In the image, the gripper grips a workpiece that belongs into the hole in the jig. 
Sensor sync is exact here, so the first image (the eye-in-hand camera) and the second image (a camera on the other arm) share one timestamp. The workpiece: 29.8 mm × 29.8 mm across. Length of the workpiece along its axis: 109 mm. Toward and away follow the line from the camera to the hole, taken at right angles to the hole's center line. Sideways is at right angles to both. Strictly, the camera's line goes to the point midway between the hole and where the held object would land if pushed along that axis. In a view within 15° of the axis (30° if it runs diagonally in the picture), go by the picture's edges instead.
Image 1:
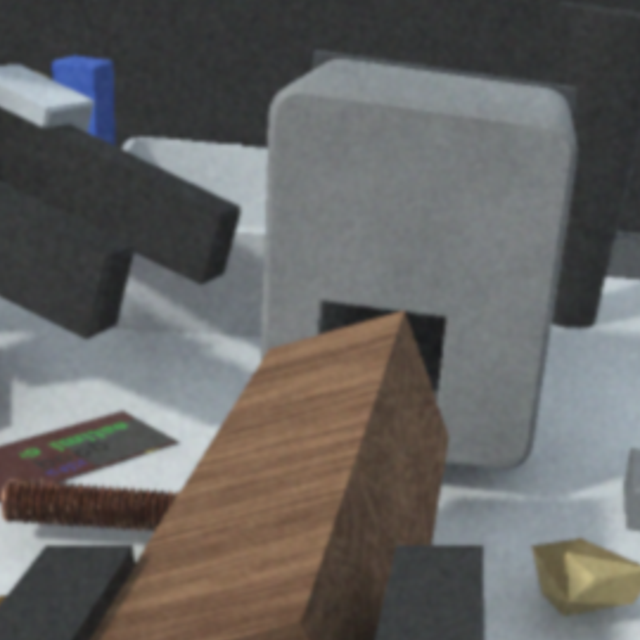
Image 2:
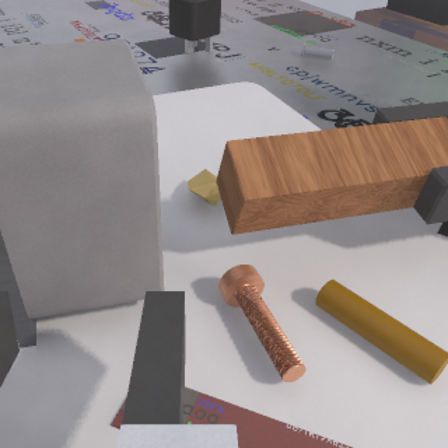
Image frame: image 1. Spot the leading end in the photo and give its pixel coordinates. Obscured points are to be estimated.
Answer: (361, 392)
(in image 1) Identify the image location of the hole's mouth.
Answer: (379, 367)
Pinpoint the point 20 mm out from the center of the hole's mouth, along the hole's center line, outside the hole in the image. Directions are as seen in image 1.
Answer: (367, 400)
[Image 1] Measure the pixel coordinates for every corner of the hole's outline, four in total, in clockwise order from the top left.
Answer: (321, 301), (446, 318), (434, 430), (315, 415)
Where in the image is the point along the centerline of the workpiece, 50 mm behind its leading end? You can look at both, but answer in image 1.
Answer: (319, 507)
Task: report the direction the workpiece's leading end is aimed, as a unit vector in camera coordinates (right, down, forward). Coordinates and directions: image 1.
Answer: [0.00, -0.42, 0.91]
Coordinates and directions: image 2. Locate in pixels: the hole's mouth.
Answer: (150, 215)
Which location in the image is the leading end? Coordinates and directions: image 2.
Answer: (228, 189)
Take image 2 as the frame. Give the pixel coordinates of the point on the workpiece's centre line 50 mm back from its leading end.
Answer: (332, 175)
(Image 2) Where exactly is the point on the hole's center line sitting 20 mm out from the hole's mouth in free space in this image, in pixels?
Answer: (195, 209)
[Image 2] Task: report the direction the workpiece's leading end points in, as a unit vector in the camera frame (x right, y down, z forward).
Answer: [-0.97, 0.15, -0.20]
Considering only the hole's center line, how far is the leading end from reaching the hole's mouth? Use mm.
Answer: 35.0 mm
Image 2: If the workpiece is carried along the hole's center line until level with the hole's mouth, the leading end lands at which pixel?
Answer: (149, 199)
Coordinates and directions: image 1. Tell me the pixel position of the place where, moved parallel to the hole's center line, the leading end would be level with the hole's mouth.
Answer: (382, 336)
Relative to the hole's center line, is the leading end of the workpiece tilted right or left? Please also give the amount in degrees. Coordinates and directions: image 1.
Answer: 0°
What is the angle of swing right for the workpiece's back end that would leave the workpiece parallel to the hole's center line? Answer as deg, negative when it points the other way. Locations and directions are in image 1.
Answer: 0
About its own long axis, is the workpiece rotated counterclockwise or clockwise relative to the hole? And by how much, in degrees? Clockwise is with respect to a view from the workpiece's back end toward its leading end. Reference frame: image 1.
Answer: Counterclockwise, 24°
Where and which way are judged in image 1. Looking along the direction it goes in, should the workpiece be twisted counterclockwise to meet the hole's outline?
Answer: No.
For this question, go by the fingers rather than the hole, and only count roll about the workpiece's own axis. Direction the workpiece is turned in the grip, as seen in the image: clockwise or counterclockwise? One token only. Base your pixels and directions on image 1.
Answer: counterclockwise
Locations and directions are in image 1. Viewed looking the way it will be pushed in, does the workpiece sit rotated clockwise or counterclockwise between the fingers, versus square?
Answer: counterclockwise
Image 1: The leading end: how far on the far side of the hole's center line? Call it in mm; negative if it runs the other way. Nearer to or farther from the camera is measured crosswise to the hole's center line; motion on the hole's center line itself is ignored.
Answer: -8.0
